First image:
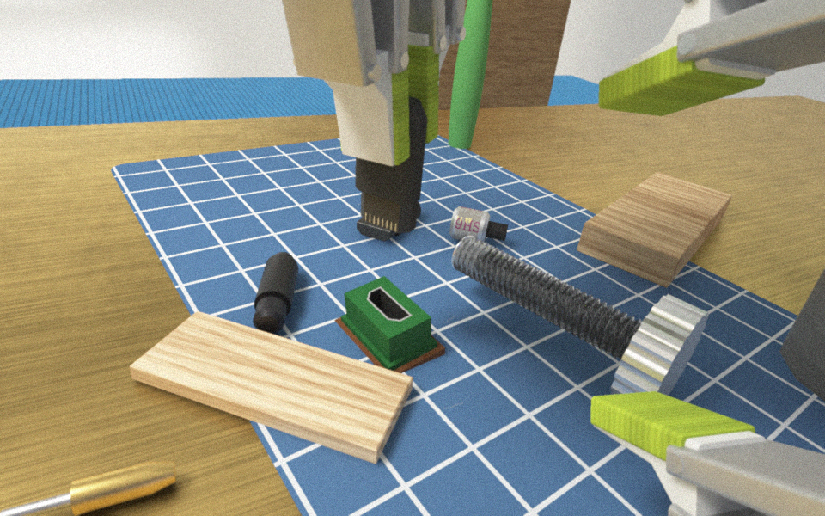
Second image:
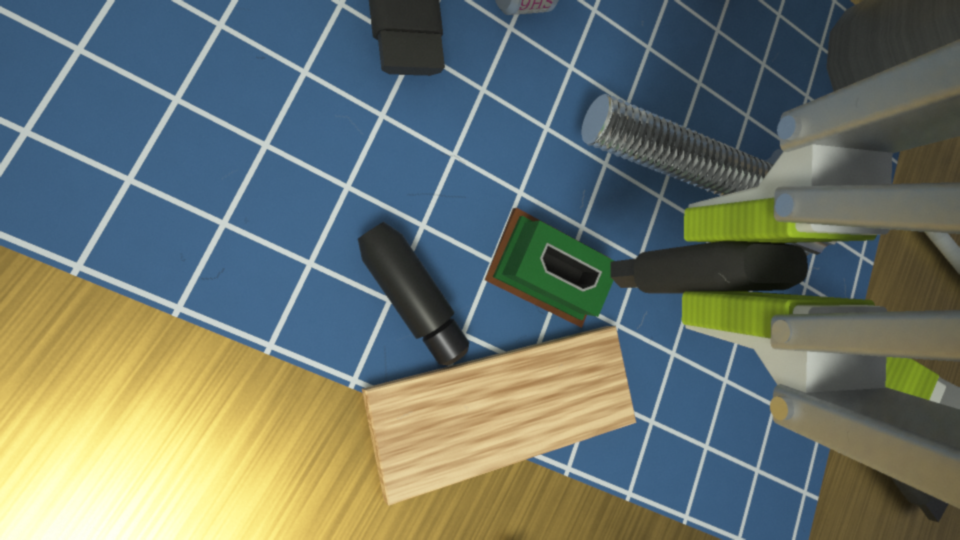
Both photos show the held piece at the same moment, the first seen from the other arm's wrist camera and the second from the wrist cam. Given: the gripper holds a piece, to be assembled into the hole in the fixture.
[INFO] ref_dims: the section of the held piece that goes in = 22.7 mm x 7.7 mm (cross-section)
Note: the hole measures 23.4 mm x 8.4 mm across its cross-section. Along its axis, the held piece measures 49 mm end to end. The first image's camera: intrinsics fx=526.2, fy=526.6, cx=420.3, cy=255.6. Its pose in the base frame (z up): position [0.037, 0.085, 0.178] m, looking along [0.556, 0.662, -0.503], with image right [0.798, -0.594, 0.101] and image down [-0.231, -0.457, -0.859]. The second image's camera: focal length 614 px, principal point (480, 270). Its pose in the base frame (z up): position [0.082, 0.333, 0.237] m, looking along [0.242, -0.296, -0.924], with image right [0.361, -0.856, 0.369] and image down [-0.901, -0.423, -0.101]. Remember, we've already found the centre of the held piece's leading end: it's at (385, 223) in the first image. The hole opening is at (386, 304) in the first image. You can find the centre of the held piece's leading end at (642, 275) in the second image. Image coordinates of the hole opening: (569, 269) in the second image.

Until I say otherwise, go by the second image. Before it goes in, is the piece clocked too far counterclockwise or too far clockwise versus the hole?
counterclockwise

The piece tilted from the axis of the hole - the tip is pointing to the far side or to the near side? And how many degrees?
Near side, 3°

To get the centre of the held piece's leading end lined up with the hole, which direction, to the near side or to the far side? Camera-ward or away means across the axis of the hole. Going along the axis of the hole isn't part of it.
Near side

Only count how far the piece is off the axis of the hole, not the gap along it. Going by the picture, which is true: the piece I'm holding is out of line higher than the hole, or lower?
lower

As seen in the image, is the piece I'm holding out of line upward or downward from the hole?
downward
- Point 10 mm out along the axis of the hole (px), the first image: (385, 287)
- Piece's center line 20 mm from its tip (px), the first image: (388, 176)
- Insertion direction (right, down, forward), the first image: [0.00, 0.82, 0.57]
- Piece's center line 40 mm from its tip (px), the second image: (744, 266)
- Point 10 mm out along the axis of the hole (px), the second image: (582, 270)
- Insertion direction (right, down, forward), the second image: [-0.32, -0.02, 0.95]
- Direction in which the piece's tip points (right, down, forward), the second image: [-0.37, 0.06, 0.93]
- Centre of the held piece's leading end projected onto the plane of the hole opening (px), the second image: (575, 272)
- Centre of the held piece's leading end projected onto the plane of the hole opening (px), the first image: (389, 307)
